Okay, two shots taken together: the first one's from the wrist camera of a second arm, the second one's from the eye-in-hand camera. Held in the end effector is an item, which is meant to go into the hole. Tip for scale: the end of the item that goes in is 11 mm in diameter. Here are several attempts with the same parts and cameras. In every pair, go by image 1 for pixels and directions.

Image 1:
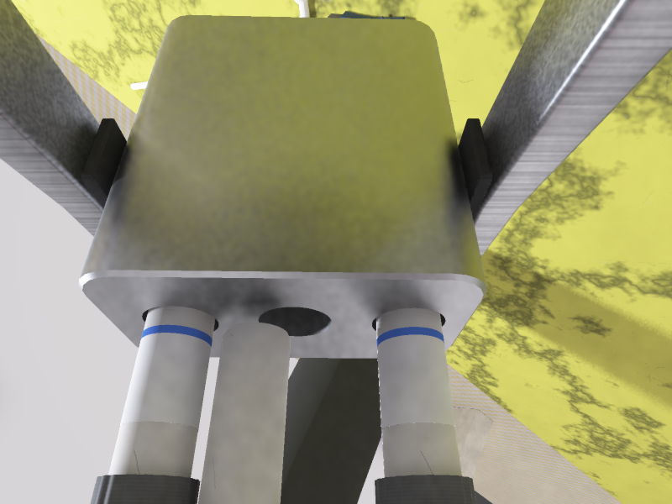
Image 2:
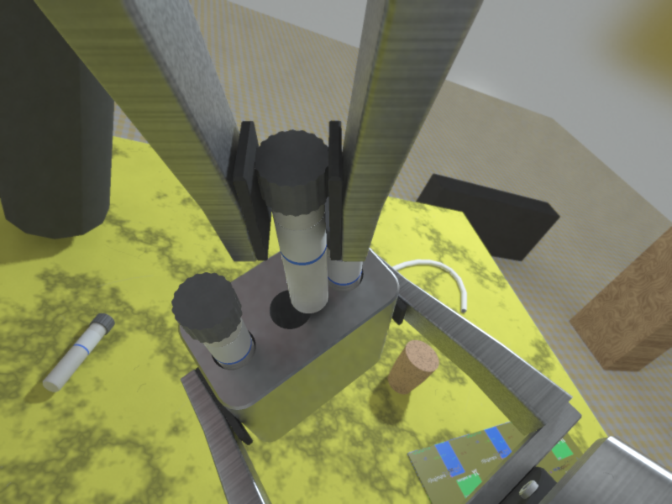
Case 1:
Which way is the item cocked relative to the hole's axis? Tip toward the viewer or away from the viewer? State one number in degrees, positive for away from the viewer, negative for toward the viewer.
-1
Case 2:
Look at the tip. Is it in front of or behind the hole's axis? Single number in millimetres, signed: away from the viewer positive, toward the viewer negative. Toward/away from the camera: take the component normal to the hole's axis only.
-1
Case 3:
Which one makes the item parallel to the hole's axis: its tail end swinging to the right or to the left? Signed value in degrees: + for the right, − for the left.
0
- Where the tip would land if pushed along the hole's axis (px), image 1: (259, 319)
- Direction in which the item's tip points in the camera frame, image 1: [0.01, -0.85, 0.52]

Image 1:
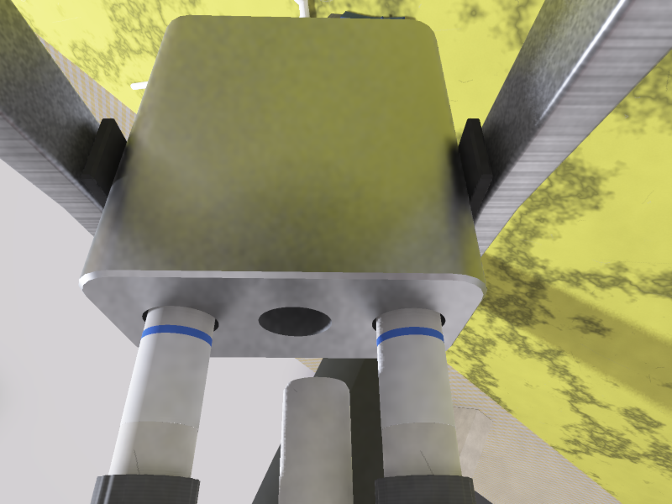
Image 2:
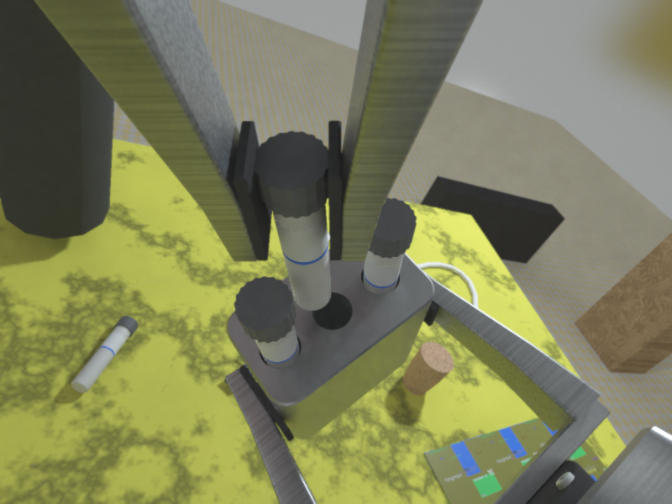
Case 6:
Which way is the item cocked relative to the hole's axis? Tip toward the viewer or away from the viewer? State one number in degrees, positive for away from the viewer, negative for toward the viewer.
0
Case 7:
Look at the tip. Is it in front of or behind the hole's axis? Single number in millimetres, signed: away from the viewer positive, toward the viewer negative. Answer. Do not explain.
+4
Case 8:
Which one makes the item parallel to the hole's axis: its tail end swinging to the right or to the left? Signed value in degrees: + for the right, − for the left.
-1
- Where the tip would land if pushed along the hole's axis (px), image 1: (317, 332)
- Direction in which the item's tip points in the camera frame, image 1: [-0.02, -0.84, 0.54]
